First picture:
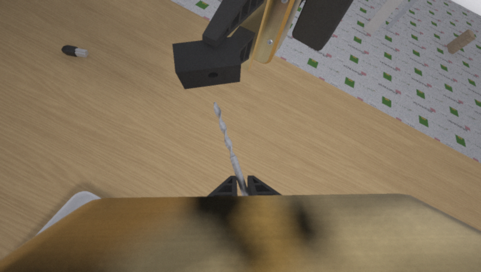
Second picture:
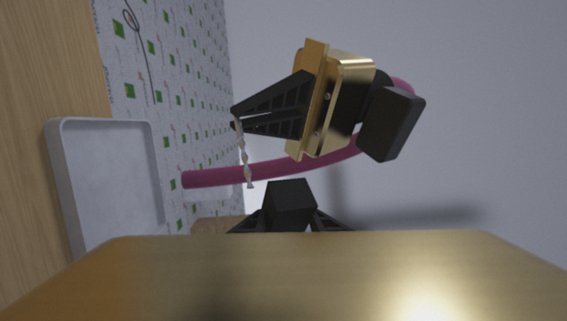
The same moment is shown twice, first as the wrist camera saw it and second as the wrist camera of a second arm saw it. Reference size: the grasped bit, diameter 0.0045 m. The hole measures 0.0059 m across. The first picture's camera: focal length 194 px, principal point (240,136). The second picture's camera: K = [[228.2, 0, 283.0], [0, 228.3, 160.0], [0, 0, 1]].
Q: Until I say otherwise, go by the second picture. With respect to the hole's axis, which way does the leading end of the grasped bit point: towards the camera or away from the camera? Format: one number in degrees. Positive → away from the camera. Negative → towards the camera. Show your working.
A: Leading end at (250,188)
50 mm back along its center line: (238,124)
If it were straight, that would be at (237,133)
The difference has a component of 9.0 px towards the camera
At about 1.14 px/mm, that's 9.0 / 1.14 = 7.9 mm
Its tail end leans asin(7.9 / 50) = 9° that way, so its leading end points away from the camera
Answer: +9

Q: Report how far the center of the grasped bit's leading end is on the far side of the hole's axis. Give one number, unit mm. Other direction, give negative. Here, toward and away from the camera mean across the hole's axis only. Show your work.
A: The second picture: leading end at (250,188), hole at (284,197)
The first picture: leading end at (215,103), hole at (213,75)
Let g be the gap along the axis, d the offset away from the second picture's camera, and s the offset to the right in the second picture
s ≈ -17.0 mm
In the second picture it looks 11.6 mm out along the axis: 0.85 g - 0.53 d - 0.04 s = 11.6
In the first picture it looks -1.4 mm across the axis (right is positive): -0.96 d + 0.3 s = -1.4
Solving: g = 10.4 mm, d = -3.9 mm
Answer: -3.9

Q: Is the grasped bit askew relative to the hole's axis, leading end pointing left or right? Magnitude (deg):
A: 3 degrees left
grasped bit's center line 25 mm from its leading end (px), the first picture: (226,138)
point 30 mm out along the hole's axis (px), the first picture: (220,123)
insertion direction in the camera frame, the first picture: [-0.16, -0.96, 0.21]
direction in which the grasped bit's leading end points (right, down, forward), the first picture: [-0.32, -0.93, 0.19]
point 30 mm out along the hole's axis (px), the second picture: (271,160)
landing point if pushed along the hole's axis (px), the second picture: (254,203)
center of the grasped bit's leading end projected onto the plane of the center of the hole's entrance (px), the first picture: (213,88)

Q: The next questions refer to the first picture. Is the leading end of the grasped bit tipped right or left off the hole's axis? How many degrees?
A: 10 degrees left

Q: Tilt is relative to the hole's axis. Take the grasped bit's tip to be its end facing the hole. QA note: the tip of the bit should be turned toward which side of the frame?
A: Right
